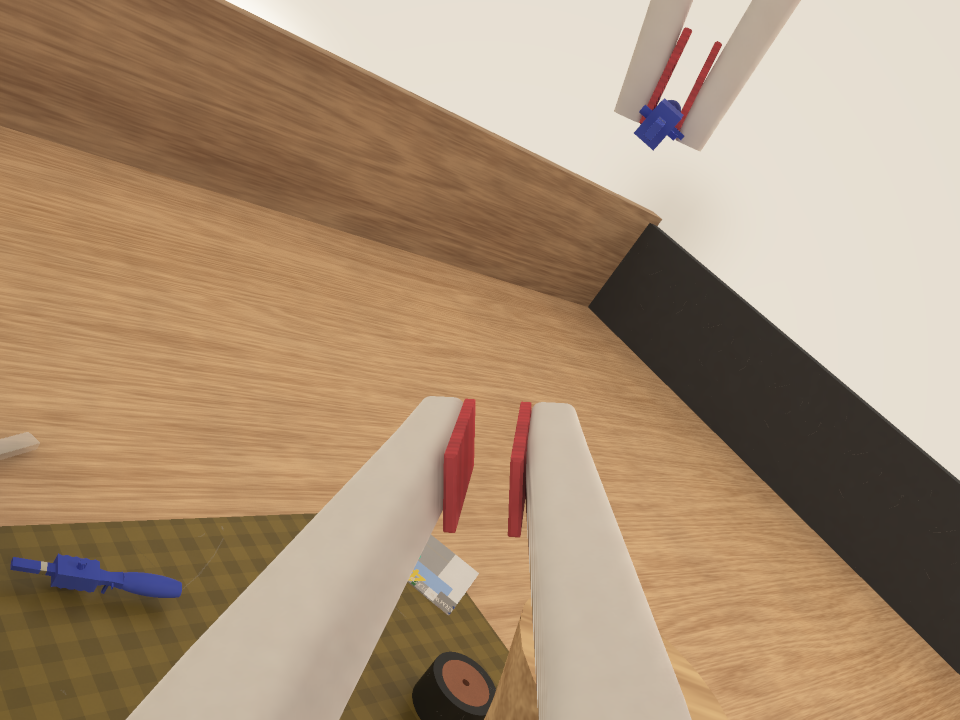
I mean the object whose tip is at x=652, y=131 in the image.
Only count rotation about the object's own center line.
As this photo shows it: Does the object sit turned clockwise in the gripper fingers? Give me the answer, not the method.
yes

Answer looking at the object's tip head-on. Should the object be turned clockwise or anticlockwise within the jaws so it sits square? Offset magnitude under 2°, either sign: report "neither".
anticlockwise

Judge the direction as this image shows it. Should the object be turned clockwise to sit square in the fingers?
no

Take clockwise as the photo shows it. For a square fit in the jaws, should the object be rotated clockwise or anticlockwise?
anticlockwise
